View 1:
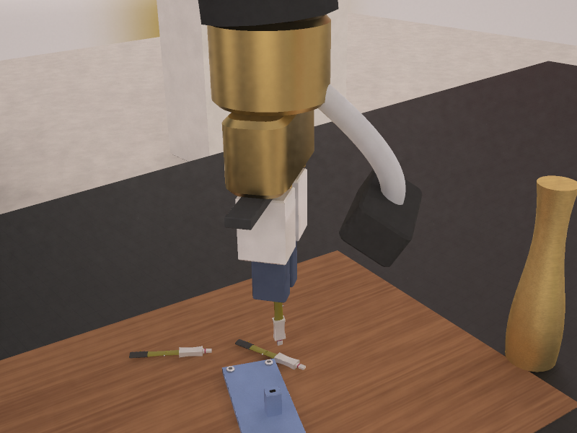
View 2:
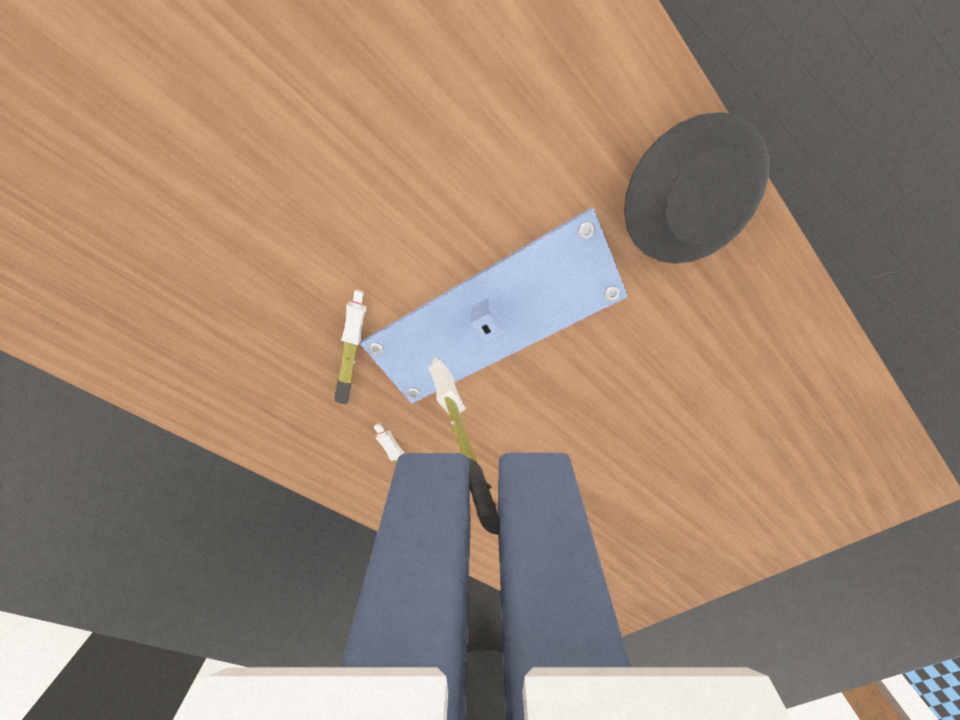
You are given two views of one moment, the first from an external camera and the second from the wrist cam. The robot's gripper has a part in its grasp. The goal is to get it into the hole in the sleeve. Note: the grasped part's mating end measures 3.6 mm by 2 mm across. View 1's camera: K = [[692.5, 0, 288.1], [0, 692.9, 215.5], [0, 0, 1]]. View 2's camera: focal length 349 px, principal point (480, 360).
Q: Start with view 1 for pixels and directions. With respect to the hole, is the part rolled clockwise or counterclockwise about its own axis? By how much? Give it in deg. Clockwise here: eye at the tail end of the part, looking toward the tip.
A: Unclear from this view: somewhere between 6° clockwise and 22° counterclockwise. I'd look again from closer, or from another side.

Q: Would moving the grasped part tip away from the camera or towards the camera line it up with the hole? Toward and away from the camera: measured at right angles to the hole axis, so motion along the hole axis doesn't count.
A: Towards

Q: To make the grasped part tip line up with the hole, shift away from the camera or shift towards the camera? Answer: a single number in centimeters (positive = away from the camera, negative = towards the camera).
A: -1.54

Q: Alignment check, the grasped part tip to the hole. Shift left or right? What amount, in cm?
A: Left, 0.57 cm

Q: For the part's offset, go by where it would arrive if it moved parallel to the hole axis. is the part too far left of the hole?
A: no

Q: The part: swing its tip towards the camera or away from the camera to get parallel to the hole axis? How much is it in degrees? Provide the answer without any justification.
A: Towards, 15°

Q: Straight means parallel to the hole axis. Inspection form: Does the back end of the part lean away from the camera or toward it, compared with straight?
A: The back end leans 15° toward the camera.

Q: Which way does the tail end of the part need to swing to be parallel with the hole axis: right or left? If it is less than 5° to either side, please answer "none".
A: none

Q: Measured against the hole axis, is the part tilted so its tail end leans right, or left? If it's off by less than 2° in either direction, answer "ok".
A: ok

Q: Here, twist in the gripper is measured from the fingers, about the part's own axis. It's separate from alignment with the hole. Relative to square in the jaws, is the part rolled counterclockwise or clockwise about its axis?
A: Counterclockwise
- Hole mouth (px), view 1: (272, 391)
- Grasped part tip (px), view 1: (279, 344)
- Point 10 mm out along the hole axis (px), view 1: (272, 378)
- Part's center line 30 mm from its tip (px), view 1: (278, 314)
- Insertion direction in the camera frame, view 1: [0.01, 0.91, 0.42]
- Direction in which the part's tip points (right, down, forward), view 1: [0.02, 0.77, 0.64]
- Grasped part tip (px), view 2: (437, 362)
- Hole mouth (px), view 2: (486, 329)
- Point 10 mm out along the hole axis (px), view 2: (486, 341)
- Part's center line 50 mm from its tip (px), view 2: (473, 470)
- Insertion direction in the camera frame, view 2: [0.00, -0.51, 0.86]
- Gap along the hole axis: 2.69 cm
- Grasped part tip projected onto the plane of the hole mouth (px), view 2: (444, 327)
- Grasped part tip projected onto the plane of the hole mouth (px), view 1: (280, 376)

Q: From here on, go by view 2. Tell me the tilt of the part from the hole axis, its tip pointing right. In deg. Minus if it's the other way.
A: -14

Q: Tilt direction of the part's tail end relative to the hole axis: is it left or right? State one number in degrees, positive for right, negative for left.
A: 14
